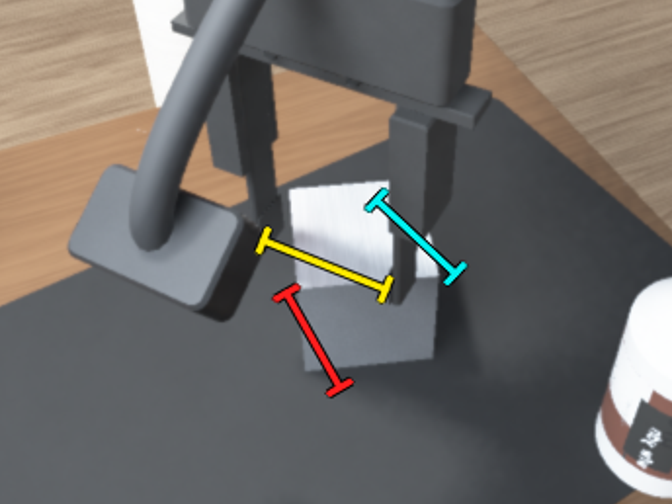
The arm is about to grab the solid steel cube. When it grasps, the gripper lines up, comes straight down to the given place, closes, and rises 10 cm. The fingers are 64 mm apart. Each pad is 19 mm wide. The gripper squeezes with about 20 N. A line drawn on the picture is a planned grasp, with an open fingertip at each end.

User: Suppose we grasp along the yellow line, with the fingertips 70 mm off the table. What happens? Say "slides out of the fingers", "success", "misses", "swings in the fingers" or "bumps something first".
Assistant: misses
